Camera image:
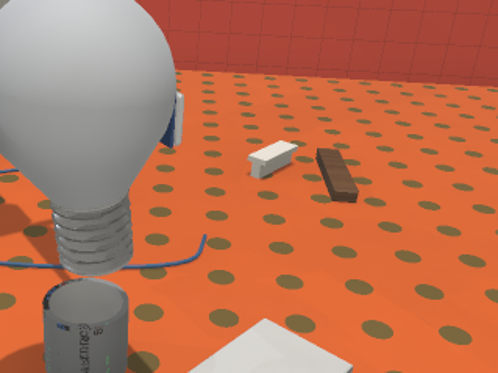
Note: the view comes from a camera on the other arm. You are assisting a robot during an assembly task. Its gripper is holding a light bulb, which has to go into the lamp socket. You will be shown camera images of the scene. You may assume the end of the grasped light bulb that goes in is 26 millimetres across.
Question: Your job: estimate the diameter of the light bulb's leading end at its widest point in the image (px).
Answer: 70 px

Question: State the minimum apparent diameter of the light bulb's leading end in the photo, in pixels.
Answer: 39 px

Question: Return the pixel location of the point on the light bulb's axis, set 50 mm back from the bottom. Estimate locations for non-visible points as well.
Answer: (79, 117)

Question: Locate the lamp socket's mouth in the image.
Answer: (86, 301)

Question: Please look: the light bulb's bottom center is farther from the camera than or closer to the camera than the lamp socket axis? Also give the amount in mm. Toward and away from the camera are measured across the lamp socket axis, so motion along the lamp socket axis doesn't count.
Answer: Closer, 7 mm

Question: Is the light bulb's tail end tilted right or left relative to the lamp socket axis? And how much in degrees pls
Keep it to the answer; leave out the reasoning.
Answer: Left, 6 degrees

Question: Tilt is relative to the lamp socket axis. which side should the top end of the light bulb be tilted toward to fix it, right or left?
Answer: right

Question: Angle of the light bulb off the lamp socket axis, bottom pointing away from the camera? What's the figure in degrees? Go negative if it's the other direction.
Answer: 3

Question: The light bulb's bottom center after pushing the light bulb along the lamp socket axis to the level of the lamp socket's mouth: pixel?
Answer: (96, 312)

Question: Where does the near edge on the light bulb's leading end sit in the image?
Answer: (97, 276)

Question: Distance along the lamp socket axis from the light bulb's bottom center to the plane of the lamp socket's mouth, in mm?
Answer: 23 mm

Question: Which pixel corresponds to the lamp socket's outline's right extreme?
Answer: (122, 300)

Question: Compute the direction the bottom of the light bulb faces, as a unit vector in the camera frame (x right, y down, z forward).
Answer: [0.07, 0.87, 0.49]

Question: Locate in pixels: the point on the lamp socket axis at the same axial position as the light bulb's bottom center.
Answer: (85, 245)
